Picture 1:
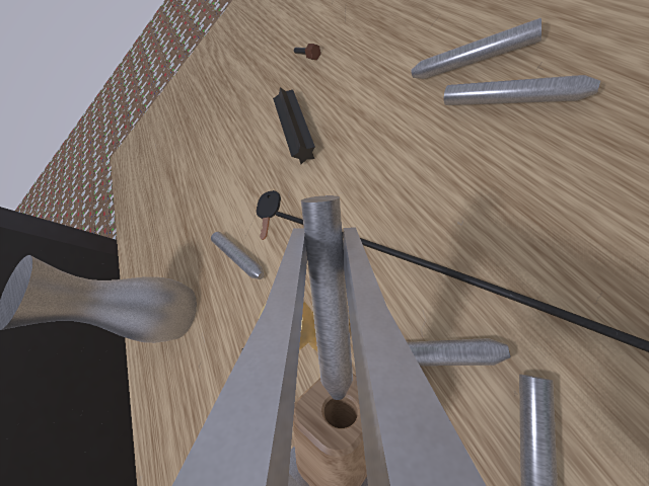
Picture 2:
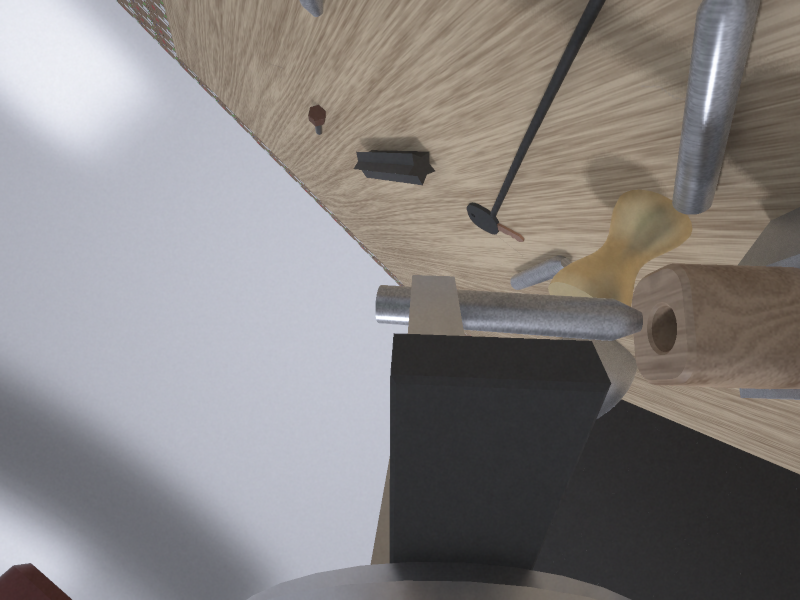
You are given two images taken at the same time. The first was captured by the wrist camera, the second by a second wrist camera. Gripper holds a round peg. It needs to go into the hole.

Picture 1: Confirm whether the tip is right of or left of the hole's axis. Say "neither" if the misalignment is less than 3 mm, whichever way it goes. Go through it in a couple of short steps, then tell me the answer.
Tip at (338, 393), hole at (340, 410)
Gap along the axis ≈ 4.5 mm
Pushed straight in, it lands at (338, 401)
Its miss has a component of 2.7 px left
Scale that way ≈ 2.38 px/mm
Offset = 2.7 / 2.38 = 1.1 mm
Final answer: neither
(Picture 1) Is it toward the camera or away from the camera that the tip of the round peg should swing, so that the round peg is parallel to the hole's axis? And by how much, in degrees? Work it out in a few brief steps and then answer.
If it were straight, the round peg would be seen about 37° from end-on
It's seen about 46° from end-on
Its tail end leans 46 - 37 = 9° away from the camera, so its tip points toward the camera
Final answer: Away, 9 degrees
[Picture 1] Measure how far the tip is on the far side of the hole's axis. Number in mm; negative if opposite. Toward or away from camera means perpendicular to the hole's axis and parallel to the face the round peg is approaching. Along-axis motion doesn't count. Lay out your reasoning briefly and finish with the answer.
Picture 1: tip at (338, 393), hole at (340, 410)
Picture 2: tip at (639, 321), hole at (661, 328)
Let g be the gap along the axis, d the offset away from picture 1's camera, and s the offset to the right in picture 1
s ≈ -1.1 mm
In picture 1 it looks 5.9 mm out along the axis: 0.57 g + 0.82 d + 0.01 s = 5.9
In picture 2 it looks 5.8 mm out along the axis: 0.87 g + 0.36 d - 0.33 s = 5.8
Solving: g = 4.6 mm, d = 4.0 mm
Final answer: 4.0
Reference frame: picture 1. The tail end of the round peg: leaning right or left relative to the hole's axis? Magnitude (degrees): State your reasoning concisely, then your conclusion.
Tip at (338, 393)
50 mm back along its center line: (328, 286)
If it were straight, that would be at (339, 297)
The difference has a component of 11.8 px left
At about 2.78 px/mm, that's 11.8 / 2.78 = 4.2 mm
Its tail end leans asin(4.2 / 50) = 5° that way, so its tip points right
Final answer: Left, 5 degrees
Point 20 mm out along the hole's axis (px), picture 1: (341, 376)
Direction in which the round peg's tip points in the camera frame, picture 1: [0.09, 0.95, 0.29]
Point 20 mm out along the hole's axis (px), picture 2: (594, 326)
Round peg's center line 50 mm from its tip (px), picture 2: (476, 310)
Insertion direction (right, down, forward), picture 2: [1.00, 0.03, -0.02]
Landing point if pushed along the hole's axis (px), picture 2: (654, 322)
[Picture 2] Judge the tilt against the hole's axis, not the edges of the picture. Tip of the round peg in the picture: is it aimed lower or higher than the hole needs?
lower
